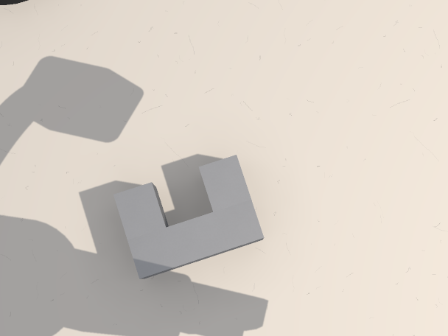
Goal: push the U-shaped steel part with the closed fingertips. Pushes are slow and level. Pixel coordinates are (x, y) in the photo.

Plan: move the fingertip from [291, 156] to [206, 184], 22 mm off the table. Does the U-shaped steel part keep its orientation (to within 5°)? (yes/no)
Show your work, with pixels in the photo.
In the photo, it goes mostly left.
The center of mass is at [191, 222].
The push's line passes above the center of mass.
Pushing left, above the center of mass, turns it counterclockwise.
Answer: no
